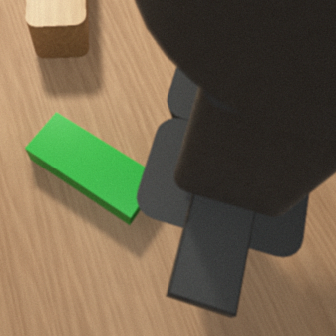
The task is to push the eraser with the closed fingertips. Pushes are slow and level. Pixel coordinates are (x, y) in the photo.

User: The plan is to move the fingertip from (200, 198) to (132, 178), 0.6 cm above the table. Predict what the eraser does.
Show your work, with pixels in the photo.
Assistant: In the photo, it goes mostly left.
The center of mass is at (91, 167).
The push's line passes through the center of mass.
Pushing left, through the center of mass, slides it with almost no turn.
Answer: It slides along with almost no turn.
